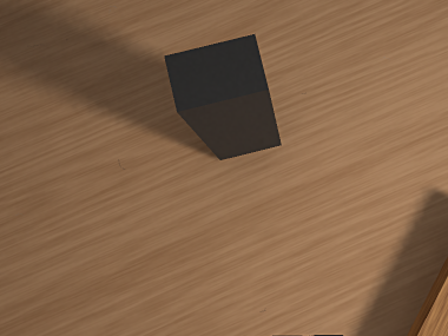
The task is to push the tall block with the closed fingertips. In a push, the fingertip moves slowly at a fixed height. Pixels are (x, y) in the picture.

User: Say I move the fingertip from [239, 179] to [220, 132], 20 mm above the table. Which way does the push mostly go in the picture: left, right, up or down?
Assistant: up

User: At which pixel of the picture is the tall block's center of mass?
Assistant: [234, 109]

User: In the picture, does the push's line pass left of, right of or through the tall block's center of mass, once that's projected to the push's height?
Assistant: Left of it

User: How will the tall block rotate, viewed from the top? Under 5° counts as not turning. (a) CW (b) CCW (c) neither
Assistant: a
